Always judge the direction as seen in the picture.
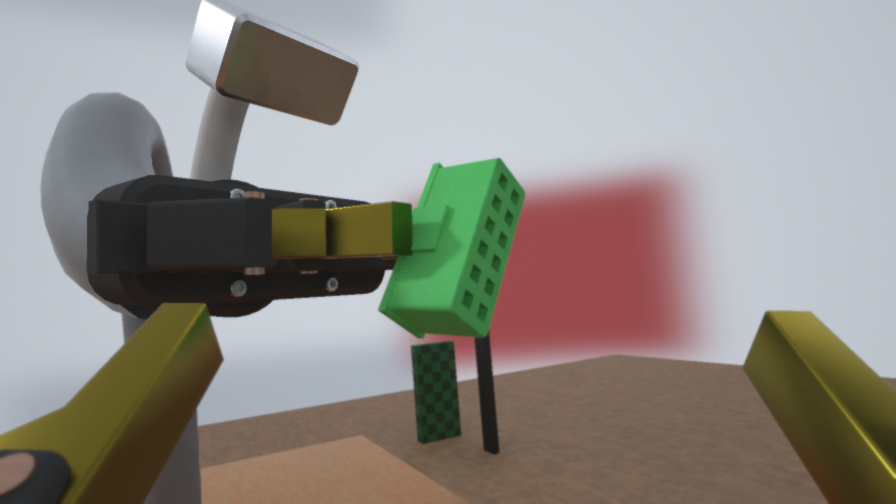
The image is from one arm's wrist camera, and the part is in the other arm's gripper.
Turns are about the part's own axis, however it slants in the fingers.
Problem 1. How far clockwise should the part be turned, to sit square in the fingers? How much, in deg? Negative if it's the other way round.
-30

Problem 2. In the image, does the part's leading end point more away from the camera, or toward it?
toward
